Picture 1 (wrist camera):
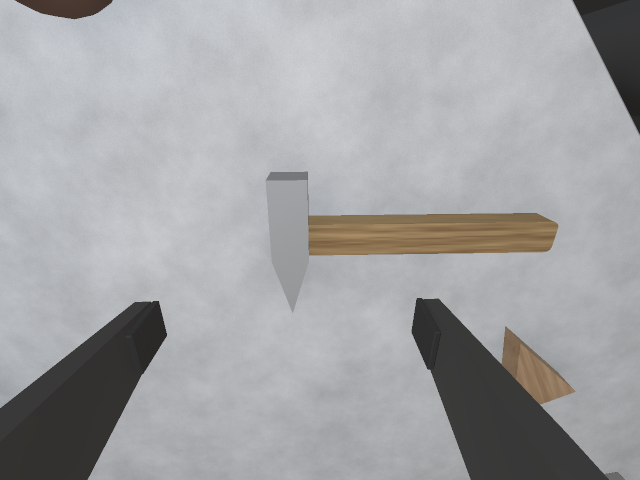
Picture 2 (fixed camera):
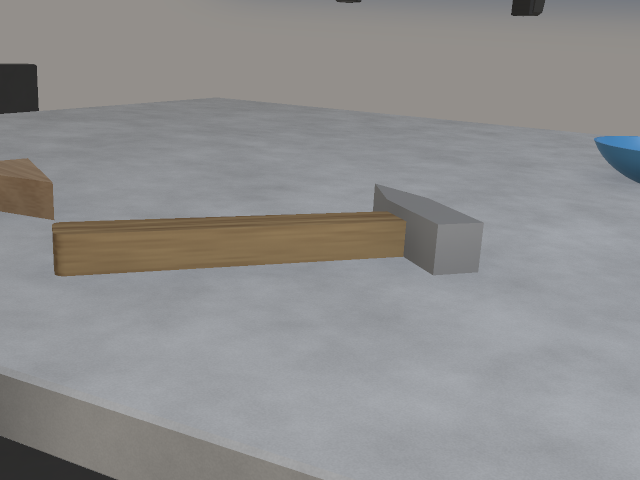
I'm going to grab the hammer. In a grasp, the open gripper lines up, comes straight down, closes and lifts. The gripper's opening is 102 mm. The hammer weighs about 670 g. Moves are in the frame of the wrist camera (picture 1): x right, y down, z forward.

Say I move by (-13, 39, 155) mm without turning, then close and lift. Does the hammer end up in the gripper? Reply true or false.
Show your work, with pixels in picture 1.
Open fingertips: (234, 318) and (347, 317)
Their height above the table: 17 mm
Way in: clear.
Between the pads: nothing. They close 6 mm to the side of it.
Answer: false

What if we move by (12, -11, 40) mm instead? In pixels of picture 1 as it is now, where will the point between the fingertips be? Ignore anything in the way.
(318, 277)

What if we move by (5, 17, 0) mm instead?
(302, 357)
